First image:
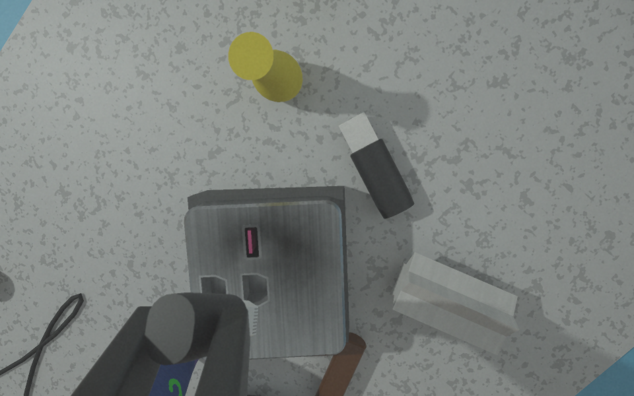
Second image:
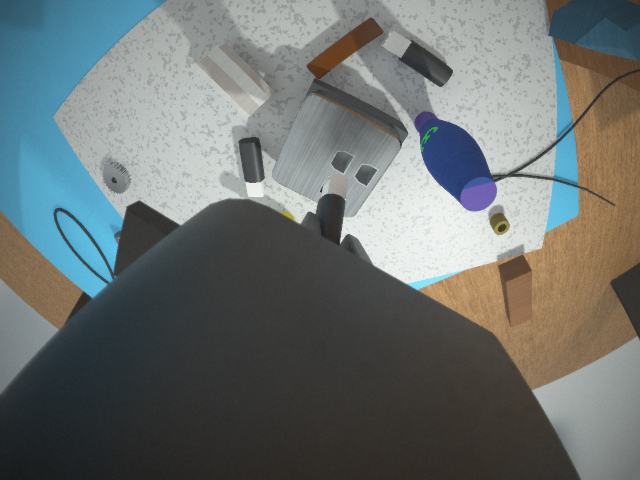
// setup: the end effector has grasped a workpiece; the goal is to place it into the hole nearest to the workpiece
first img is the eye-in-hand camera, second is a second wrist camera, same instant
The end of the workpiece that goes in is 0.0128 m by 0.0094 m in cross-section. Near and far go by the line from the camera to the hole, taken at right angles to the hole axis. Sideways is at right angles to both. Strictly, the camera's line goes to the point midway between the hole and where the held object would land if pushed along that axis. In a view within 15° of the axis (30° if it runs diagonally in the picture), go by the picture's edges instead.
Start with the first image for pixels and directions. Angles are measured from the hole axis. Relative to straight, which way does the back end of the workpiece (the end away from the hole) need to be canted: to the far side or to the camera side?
Far side
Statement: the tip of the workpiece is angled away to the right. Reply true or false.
true
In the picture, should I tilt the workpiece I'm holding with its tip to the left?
Yes
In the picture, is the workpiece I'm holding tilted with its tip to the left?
No
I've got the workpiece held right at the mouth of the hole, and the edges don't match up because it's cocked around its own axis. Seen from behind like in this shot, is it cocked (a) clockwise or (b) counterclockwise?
a
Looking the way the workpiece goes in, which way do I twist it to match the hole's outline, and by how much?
Counterclockwise, 4°
